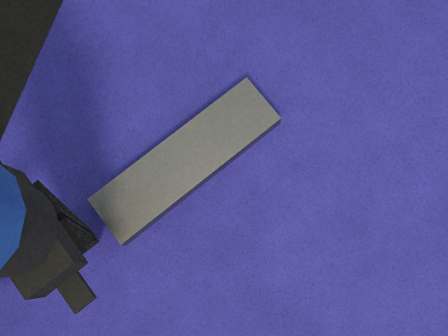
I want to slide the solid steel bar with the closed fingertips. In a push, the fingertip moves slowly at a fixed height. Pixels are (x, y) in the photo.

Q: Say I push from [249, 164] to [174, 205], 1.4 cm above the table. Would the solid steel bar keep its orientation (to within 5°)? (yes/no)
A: yes
